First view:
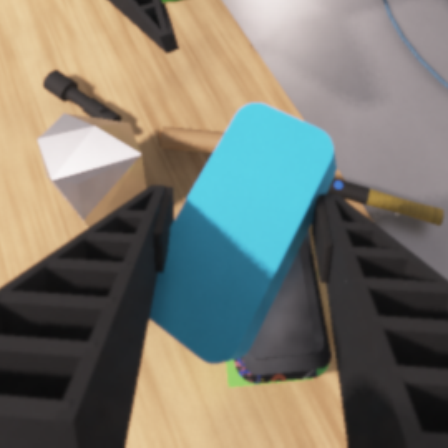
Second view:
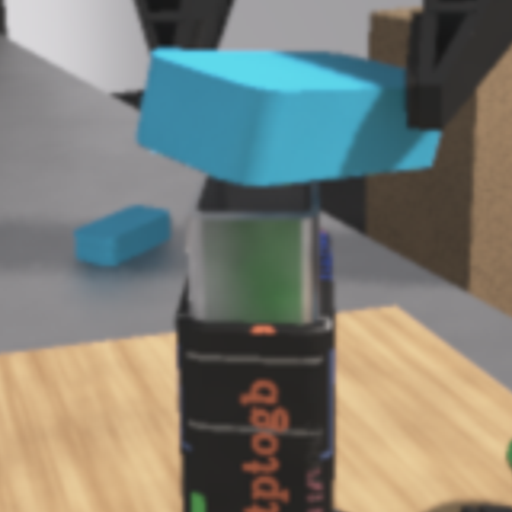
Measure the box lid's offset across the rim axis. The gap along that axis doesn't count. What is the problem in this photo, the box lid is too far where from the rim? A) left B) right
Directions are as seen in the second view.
B

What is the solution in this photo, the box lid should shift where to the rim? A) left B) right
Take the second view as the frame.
A

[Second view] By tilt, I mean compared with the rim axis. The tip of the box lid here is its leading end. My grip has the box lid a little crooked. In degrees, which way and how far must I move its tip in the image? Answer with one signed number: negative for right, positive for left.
-12.9°

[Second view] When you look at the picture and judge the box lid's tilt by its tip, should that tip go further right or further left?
The tip should go further right.

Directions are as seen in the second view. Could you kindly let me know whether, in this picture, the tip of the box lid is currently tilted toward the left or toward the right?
The tip is tilted toward the left.

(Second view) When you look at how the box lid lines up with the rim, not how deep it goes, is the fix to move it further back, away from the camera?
Yes
